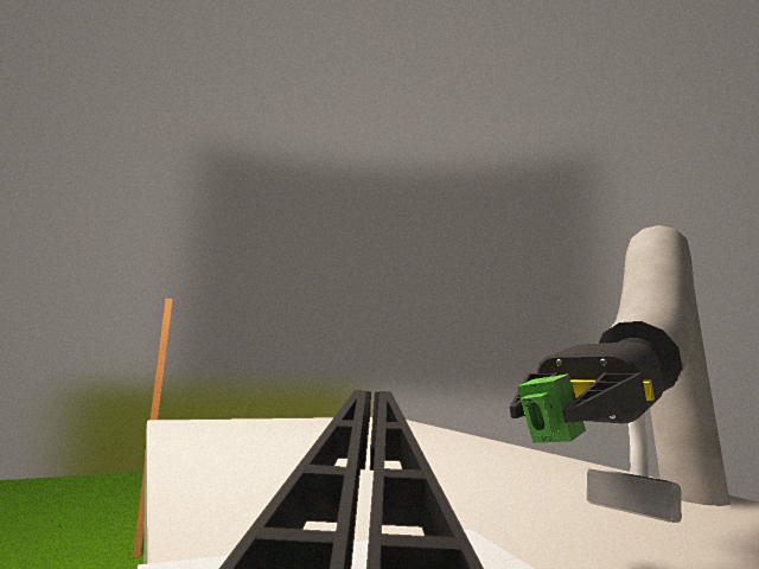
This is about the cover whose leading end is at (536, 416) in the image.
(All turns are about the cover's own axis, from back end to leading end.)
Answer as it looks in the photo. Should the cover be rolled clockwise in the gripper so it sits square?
yes
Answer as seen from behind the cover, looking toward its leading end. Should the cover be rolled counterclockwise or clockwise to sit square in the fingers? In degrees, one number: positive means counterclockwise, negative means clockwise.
9
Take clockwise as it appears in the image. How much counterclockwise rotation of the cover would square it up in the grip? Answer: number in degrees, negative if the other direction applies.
-9
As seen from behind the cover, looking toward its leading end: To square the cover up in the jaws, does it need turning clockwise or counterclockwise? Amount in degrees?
9° counterclockwise
